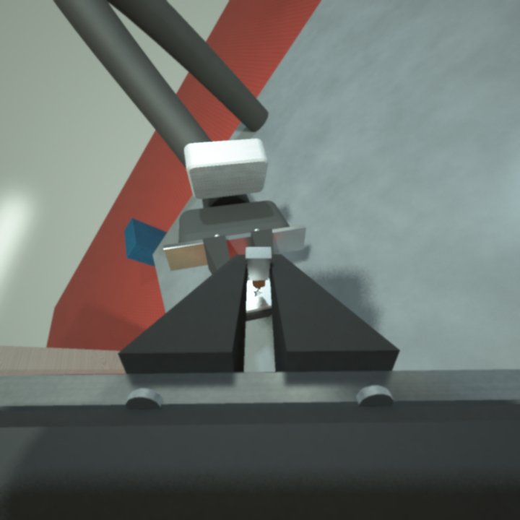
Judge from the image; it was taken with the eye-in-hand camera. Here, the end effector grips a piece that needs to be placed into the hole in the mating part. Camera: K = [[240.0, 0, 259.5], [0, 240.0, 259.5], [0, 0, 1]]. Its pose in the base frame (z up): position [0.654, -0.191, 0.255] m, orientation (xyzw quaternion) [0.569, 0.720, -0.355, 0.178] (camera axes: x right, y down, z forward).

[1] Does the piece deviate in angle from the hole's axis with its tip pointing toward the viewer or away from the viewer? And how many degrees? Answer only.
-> 9.1° away
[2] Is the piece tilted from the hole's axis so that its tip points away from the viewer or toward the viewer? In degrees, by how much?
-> 9.1° away
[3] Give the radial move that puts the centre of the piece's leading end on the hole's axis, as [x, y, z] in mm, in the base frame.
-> [1.3, 0.6, -0.1]
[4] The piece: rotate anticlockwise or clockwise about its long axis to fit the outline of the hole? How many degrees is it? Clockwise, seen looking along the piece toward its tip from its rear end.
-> Unclear from this view: probably between 3.0° anticlockwise and 33.0° anticlockwise. I'd look again from closer, or from another side.
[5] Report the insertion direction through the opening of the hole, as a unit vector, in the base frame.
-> [0.28, -0.67, -0.69]
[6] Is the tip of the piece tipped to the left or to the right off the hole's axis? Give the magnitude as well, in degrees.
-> 2.9° right
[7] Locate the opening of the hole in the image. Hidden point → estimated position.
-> (257, 293)
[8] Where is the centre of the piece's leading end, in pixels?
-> (258, 286)
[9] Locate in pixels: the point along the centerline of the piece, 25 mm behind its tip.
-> (258, 276)
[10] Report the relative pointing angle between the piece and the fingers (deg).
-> 45.0
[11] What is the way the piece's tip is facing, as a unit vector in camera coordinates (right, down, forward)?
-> [0.00, 0.28, 0.96]
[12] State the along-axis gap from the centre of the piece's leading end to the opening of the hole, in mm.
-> 9.0
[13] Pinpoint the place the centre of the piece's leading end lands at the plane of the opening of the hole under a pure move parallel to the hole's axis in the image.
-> (257, 291)
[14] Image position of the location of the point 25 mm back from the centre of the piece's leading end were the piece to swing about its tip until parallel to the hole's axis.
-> (263, 269)
